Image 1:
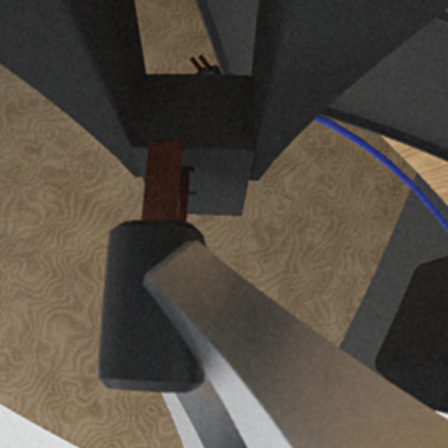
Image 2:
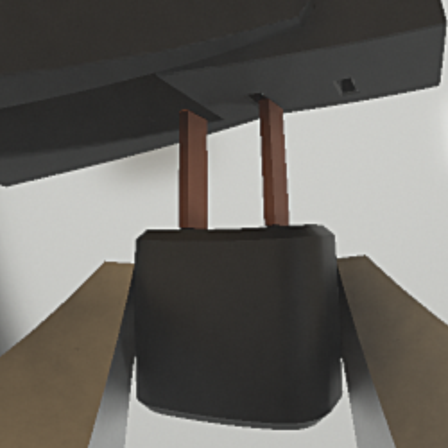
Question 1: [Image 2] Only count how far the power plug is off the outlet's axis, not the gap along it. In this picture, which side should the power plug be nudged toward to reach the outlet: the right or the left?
It should be nudged toward the right.

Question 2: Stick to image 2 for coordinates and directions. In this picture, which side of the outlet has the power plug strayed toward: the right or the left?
It has strayed toward the left.

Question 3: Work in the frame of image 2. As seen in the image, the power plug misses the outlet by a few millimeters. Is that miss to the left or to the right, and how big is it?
To the left, 10 mm

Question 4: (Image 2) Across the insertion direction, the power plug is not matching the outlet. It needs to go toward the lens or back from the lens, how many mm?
Toward the lens, 4 mm.
